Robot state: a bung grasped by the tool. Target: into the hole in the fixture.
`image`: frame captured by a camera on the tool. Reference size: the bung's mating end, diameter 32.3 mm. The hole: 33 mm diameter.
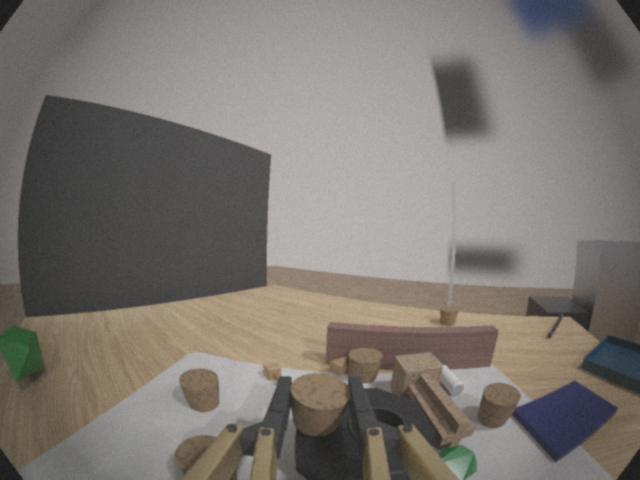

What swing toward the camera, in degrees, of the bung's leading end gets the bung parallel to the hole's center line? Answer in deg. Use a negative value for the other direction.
1
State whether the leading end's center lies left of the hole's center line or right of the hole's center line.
left
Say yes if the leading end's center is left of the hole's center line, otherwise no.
yes
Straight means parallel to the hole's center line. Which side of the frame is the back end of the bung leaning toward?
Right
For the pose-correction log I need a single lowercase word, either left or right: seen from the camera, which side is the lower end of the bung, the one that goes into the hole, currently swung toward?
left
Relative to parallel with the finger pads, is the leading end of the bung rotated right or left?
left
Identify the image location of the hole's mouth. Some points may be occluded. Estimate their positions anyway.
(378, 424)
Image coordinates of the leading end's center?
(315, 420)
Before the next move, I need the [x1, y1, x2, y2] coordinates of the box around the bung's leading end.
[292, 405, 338, 436]
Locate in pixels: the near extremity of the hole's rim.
(378, 442)
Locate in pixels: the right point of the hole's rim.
(404, 424)
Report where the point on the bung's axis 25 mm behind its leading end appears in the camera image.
(320, 391)
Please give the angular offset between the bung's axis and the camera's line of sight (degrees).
44°
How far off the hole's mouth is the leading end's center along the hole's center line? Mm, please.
1.7 mm
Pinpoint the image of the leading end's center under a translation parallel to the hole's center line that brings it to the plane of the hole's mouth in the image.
(315, 421)
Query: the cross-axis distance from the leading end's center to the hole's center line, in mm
38.8 mm
